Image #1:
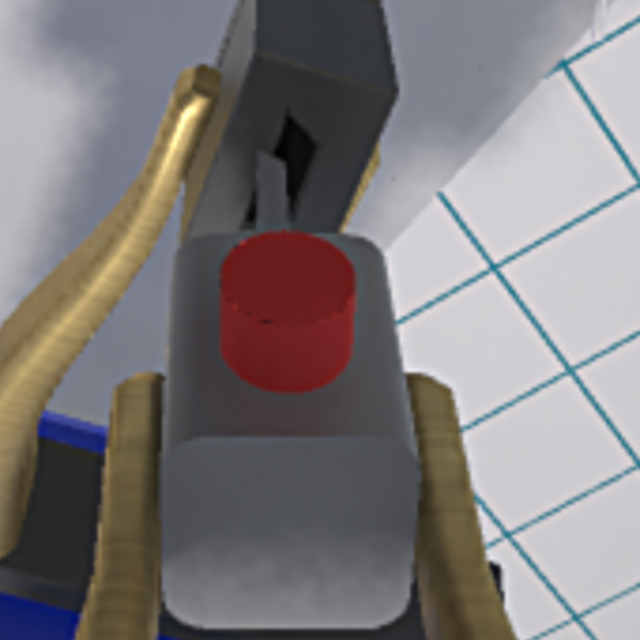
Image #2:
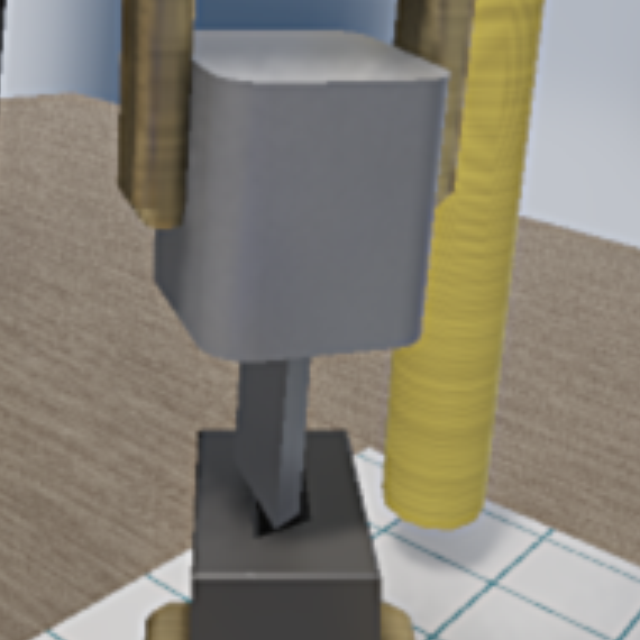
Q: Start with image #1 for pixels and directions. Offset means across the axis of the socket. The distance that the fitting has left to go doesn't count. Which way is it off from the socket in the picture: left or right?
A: Left

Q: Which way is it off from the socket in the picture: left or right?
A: Left

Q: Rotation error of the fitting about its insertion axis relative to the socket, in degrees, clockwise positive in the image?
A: -18

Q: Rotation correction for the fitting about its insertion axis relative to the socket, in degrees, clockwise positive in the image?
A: +18

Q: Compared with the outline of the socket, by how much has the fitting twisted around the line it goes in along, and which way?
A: Anticlockwise, 18°.

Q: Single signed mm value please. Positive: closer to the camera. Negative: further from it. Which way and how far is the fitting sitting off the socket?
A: -1.2

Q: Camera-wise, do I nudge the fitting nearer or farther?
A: nearer

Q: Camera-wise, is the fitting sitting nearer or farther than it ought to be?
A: farther

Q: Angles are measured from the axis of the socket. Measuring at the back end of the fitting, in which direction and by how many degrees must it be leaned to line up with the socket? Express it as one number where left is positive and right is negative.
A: +2°

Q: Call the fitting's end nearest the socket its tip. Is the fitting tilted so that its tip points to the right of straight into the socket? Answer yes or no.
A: no

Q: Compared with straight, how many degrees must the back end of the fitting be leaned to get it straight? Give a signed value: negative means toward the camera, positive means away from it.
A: -4°
